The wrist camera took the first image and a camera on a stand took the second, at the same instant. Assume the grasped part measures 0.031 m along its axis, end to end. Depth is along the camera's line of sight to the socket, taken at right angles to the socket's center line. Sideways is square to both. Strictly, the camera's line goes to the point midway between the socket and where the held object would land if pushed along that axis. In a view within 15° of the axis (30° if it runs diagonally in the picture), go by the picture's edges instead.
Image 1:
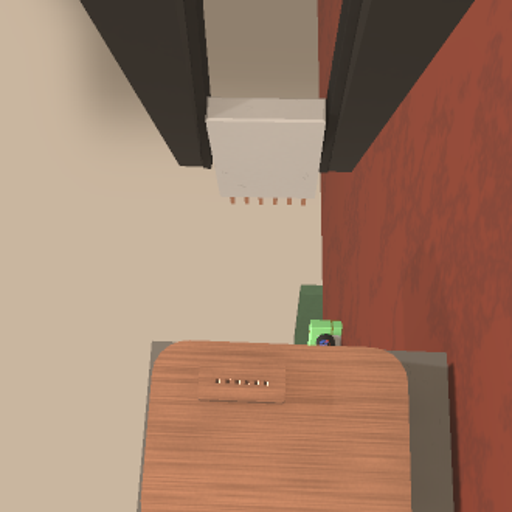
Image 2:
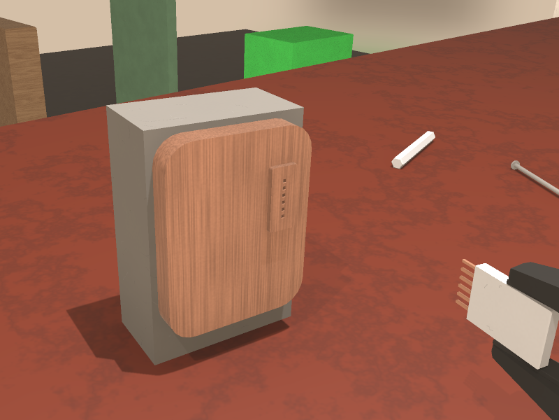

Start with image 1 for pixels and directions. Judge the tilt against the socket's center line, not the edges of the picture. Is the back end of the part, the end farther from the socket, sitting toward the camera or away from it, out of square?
Toward the camera
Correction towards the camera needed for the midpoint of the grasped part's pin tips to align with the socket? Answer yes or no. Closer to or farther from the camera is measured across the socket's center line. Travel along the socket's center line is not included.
yes
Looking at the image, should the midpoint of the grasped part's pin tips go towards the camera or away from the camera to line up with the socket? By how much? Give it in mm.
towards, 17.0 mm
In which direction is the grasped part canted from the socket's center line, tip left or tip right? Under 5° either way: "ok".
ok
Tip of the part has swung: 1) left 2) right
2
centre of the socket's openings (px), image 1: [241, 382]
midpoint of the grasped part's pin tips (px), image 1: [268, 202]
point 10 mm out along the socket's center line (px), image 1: [241, 371]
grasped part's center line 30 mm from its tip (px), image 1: [265, 110]
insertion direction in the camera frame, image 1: [0.00, 0.28, 0.96]
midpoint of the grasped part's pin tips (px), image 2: [459, 280]
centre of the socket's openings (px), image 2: [283, 198]
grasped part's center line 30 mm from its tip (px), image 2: [548, 338]
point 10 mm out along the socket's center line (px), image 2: [301, 210]
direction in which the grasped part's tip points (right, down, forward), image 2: [-0.46, -0.36, 0.81]
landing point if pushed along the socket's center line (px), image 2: [323, 201]
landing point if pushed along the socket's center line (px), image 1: [262, 321]
